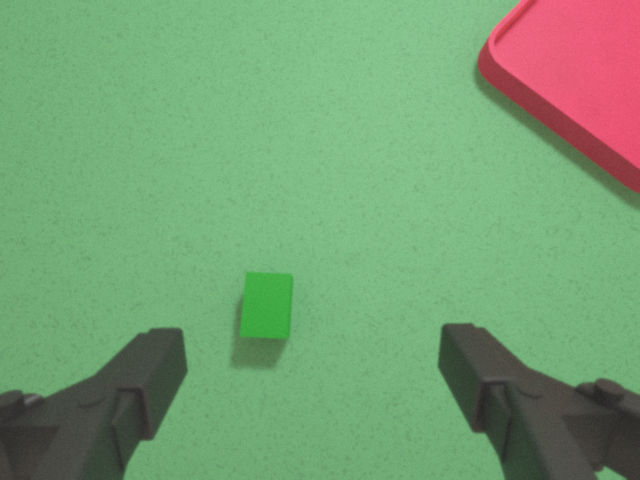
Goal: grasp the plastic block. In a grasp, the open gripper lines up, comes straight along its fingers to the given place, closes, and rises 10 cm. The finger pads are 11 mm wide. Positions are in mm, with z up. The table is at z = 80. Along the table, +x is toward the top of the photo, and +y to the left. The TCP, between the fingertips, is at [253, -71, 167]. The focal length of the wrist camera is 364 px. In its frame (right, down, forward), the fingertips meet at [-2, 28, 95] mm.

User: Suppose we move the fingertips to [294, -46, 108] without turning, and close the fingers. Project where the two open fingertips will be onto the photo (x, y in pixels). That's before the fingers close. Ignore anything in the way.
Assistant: [182, 246] and [332, 245]

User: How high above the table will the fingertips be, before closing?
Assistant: 28 mm

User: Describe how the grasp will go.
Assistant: The fingers miss it, and close on air.
